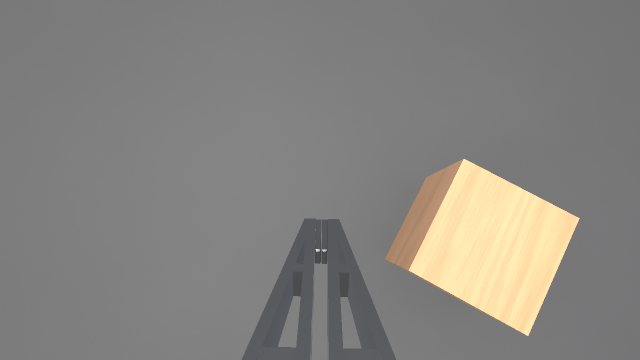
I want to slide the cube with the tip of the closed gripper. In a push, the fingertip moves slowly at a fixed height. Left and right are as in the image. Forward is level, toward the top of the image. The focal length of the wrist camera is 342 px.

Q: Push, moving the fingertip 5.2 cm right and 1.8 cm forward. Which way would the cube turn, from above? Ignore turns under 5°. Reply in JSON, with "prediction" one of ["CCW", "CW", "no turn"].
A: {"prediction": "CW"}
